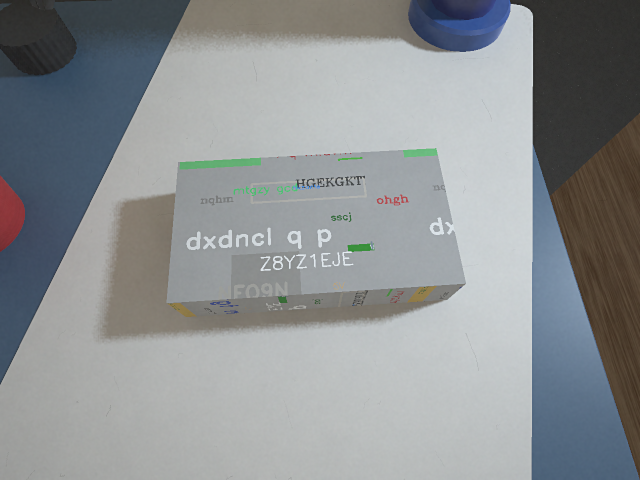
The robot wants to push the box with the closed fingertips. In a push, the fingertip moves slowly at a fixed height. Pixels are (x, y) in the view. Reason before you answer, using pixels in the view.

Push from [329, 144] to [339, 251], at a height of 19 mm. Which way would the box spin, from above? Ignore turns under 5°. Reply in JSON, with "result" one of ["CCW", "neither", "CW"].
Center of mass: [313, 231]
Looking along the push, its line passes 16 mm left of the center of mass.
Pushing on the left turns it clockwise.
Answer: {"result": "CW"}
